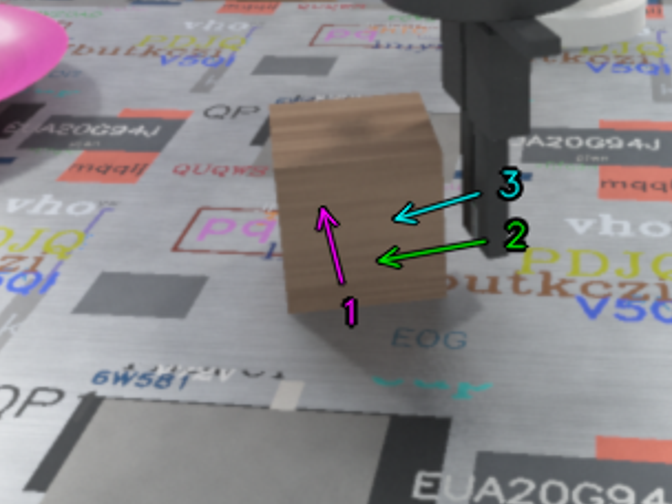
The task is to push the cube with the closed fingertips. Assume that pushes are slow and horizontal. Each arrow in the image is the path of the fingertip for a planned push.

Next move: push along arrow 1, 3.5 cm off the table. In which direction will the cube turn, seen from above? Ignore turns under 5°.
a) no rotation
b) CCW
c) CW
c
